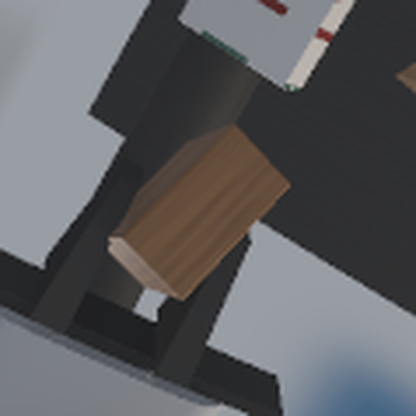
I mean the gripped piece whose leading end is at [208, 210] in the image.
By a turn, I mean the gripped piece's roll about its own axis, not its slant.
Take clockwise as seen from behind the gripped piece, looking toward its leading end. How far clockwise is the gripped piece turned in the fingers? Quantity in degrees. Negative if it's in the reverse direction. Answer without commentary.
-19
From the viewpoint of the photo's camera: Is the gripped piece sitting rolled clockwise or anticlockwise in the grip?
clockwise
